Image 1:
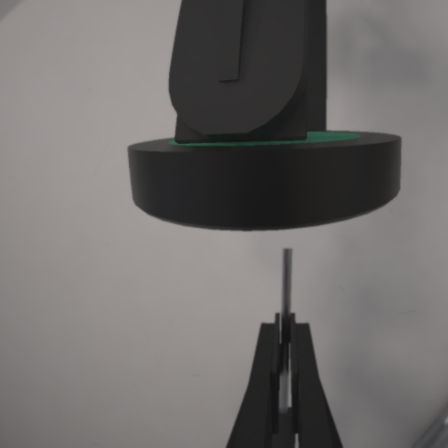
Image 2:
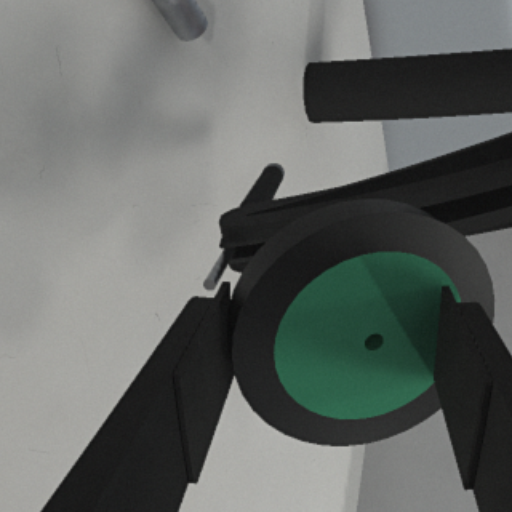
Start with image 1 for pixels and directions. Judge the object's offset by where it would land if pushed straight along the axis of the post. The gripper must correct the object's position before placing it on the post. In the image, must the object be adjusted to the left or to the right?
To the right

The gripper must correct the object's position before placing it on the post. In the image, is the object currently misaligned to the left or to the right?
To the left

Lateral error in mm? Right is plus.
-5.6 mm

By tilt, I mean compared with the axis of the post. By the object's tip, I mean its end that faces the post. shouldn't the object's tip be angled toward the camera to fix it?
yes

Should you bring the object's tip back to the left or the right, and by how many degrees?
The left, 3.3°

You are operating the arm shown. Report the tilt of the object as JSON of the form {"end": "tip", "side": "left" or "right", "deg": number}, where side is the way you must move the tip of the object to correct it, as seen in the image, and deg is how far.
{"end": "tip", "side": "left", "deg": 3.3}

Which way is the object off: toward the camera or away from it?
Toward the camera, 33.5 mm.
